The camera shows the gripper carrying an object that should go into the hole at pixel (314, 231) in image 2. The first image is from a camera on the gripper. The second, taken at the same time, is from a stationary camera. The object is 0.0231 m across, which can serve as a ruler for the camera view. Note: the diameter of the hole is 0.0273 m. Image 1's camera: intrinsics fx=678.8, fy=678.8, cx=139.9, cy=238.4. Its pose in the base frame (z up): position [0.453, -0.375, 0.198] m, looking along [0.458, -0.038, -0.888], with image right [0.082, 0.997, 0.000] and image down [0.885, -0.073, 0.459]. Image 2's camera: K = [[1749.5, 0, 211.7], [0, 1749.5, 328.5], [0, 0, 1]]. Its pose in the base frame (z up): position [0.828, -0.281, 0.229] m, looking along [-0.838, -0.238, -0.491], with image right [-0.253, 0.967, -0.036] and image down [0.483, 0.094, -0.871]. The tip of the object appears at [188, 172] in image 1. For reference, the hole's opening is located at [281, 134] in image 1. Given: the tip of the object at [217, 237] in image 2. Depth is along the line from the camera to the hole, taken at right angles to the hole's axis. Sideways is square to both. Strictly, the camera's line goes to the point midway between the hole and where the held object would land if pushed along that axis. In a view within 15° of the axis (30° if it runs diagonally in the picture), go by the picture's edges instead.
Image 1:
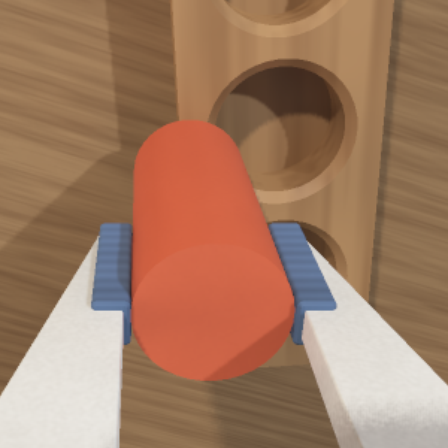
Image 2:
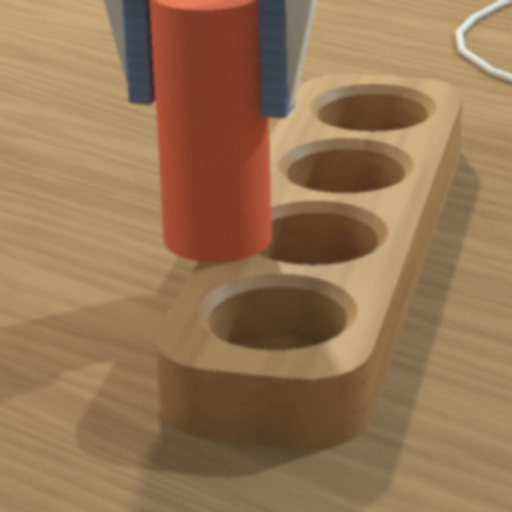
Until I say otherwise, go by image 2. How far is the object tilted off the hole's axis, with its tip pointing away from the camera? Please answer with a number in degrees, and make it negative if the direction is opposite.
0
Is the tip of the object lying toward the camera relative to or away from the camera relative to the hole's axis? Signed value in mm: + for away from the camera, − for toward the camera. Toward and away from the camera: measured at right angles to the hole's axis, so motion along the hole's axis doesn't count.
-2
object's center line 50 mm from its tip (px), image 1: [209, 299]
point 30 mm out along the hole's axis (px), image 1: [314, 192]
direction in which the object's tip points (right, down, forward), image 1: [0.00, -0.46, 0.89]
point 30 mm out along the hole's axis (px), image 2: [313, 100]
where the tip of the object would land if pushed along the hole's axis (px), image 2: [217, 238]
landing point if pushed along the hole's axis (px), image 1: [188, 172]
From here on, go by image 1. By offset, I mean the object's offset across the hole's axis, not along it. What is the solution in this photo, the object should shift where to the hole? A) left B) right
B
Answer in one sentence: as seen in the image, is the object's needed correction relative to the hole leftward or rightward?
Its needed correction is rightward.
